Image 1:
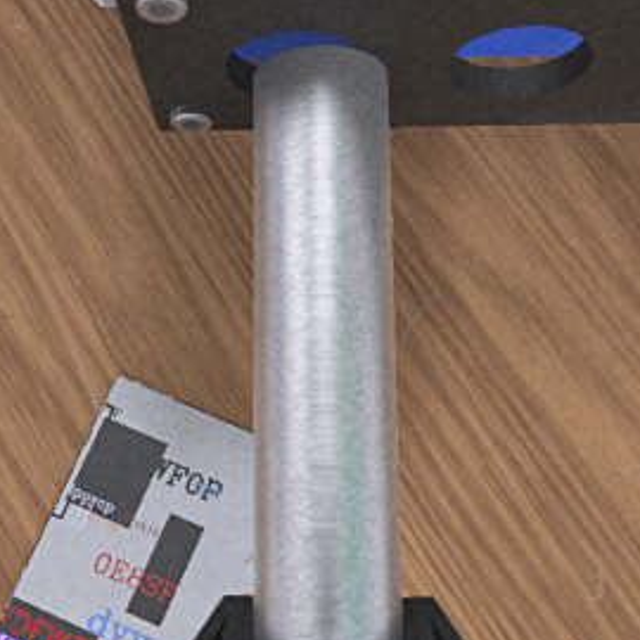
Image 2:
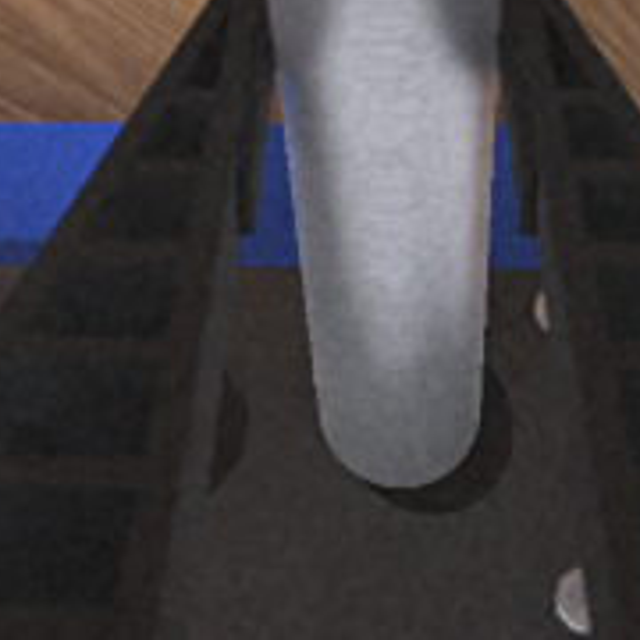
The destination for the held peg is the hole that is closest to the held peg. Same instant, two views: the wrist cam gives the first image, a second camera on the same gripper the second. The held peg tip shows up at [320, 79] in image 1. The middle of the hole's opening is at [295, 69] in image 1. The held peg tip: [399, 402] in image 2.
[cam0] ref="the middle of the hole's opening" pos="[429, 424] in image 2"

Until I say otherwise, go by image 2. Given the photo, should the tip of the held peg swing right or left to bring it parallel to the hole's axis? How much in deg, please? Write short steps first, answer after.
Tip at [399, 402]
50 mm back along its center line: [390, 165]
If it were straight, that would be at [396, 176]
The difference has a component of 6.0 px left
At about 11.83 px/mm, that's 6.0 / 11.83 = 0.5 mm
Its back end leans asin(0.5 / 50) = 1° that way, so its tip points right
So: left, 1°
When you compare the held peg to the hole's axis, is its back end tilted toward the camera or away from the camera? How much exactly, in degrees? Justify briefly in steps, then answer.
Tip at [399, 402]
50 mm back along its center line: [390, 165]
If it were straight, that would be at [396, 176]
The difference has a component of 11.0 px away from the camera
At about 11.01 px/mm, that's 11.0 / 11.01 = 1.0 mm
Its back end leans asin(1.0 / 50) = 1° that way, so its tip points toward the camera
So: away, 1°
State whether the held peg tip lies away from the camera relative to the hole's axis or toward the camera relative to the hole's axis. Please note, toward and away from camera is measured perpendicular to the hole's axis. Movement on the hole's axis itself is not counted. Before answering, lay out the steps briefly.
Image 2: tip at [399, 402], hole at [429, 424]
Image 1: tip at [320, 79], hole at [295, 69]
Let g be the gap along the axis, d the offset away from image 2's camera, and s the offset to the right in image 2
s ≈ -3.2 mm
In image 2 it looks 1.9 mm out along the axis: 0.34 g + 0.94 d + 0.02 s = 1.9
In image 1 it looks 1.3 mm out along the axis: 0.87 g + 0.49 d = 1.3
Solving: g = 0.4 mm, d = 1.9 mm
So: away
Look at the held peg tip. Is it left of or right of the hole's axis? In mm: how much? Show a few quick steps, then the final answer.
Tip at [399, 402], hole at [429, 424]
Gap along the axis ≈ 0.3 mm
Pushed straight in, it lands at [399, 403]
Its miss has a component of 30.0 px left
Scale that way ≈ 9.49 px/mm
Offset = 30.0 / 9.49 = 3.2 mm
So: left, 3.2 mm
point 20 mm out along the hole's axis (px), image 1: [295, 218]
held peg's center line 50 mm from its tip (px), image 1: [325, 468]
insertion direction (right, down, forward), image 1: [0.01, -0.97, 0.22]
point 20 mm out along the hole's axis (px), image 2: [430, 347]
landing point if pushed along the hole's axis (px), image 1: [320, 76]
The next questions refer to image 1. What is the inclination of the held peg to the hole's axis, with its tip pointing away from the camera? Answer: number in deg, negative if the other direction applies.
-1
